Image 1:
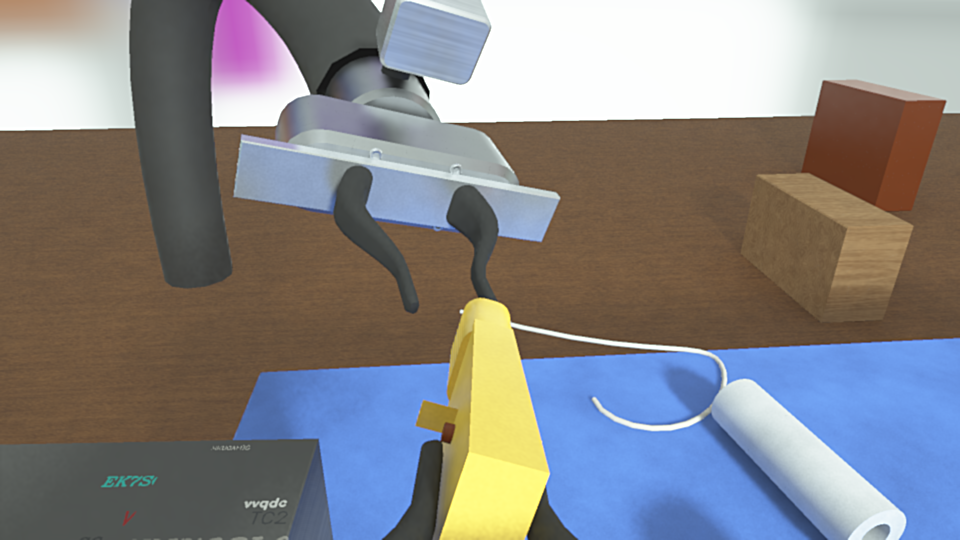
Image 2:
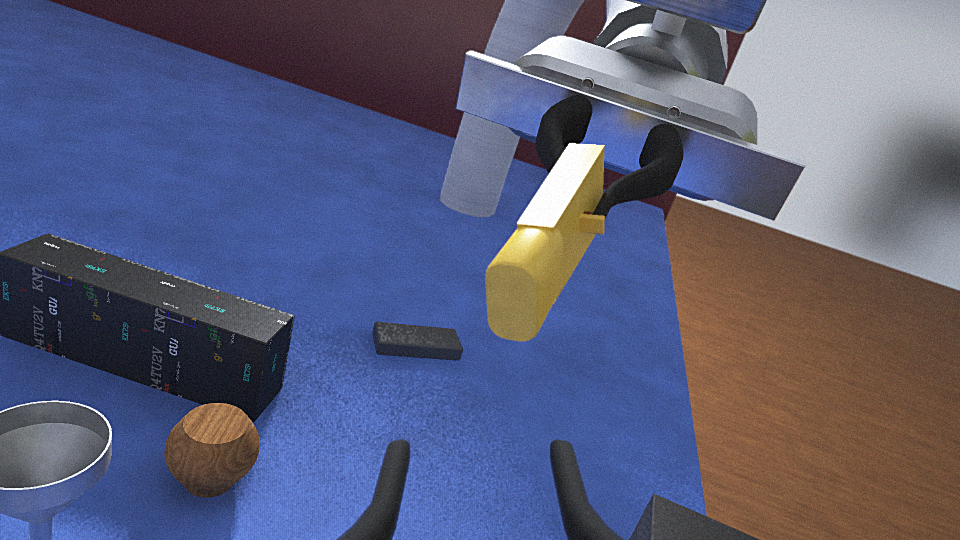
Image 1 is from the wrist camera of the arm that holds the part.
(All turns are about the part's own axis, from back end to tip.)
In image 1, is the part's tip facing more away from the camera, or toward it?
away
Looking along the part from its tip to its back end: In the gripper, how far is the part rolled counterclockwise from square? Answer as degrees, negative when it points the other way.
17
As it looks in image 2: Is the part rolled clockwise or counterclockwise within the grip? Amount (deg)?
counterclockwise, 17°
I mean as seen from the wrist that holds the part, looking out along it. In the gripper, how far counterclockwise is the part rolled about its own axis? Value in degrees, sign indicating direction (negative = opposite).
-17
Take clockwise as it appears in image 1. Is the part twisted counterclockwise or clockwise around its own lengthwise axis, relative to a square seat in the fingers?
clockwise
